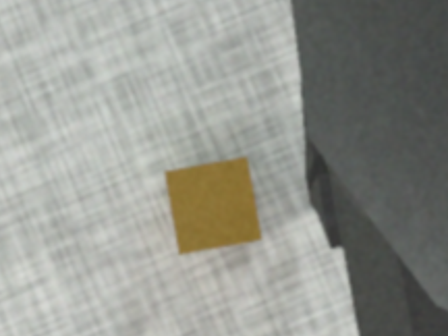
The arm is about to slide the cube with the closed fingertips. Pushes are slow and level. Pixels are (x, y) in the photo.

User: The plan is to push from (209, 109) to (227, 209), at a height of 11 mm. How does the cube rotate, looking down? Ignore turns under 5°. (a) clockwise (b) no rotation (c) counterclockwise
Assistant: a
